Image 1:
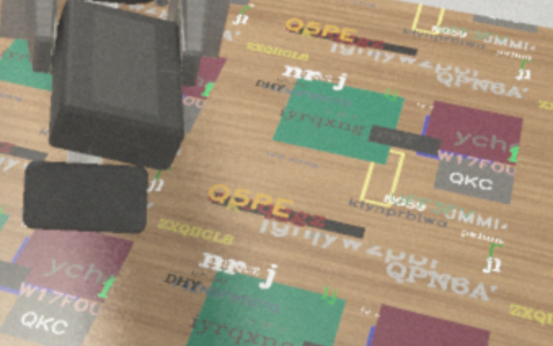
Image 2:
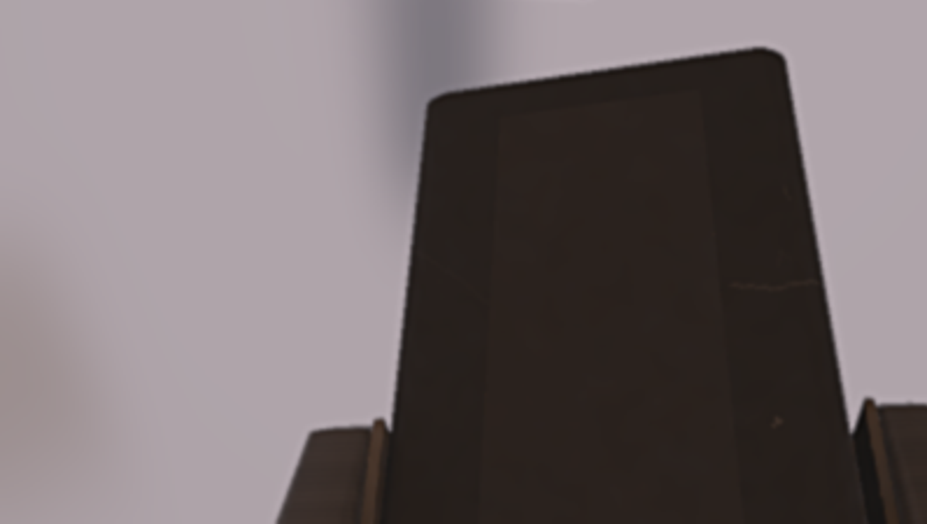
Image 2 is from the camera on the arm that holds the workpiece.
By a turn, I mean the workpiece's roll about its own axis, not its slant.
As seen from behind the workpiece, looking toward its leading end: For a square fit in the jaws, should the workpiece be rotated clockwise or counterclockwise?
clockwise
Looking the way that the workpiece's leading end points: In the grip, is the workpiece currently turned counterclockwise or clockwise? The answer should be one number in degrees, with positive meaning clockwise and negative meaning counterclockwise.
-10
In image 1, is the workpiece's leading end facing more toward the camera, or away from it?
toward
